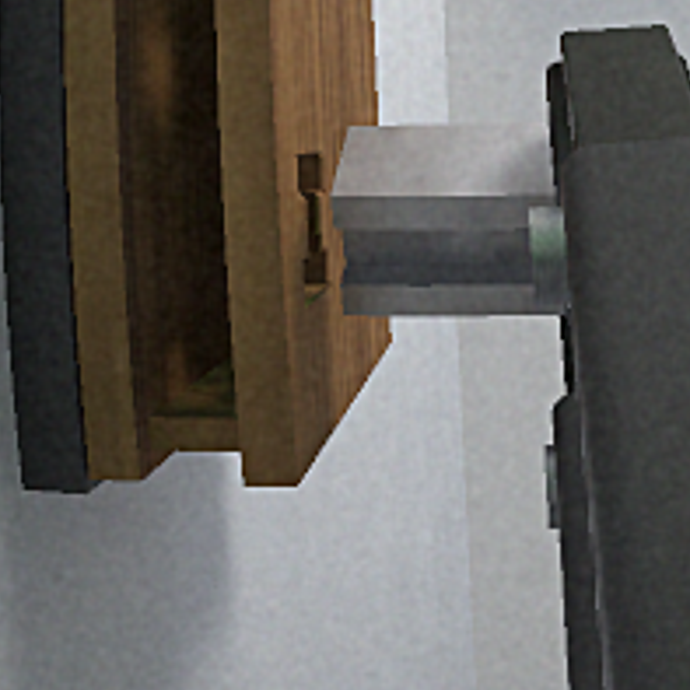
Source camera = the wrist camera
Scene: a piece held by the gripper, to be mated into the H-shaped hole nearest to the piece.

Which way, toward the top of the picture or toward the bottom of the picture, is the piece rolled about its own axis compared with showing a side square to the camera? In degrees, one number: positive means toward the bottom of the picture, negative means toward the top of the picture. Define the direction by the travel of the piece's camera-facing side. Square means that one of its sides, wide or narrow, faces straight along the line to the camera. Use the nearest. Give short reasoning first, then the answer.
Across its tip, its midline runs from (340, 159) to (352, 275)
Square to the camera, that would run from (346, 149) to (346, 287)
So it's rolled about 33° toward the bottom of the picture
Final answer: +33
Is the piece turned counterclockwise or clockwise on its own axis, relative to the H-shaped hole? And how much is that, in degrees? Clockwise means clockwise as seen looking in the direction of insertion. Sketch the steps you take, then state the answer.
Across its tip, its midline runs from (340, 159) to (352, 275)
Matched to the H-shaped hole, that would run from (345, 149) to (347, 287)
So it's rolled about 28° counterclockwise
Final answer: 28 degrees counterclockwise
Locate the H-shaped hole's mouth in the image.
(314, 225)
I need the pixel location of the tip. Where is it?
(346, 218)
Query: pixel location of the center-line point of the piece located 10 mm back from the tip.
(455, 218)
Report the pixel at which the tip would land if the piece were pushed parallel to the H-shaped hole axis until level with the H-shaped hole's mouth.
(311, 220)
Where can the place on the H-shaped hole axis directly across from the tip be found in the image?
(349, 224)
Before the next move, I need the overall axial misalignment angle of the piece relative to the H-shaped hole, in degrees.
2
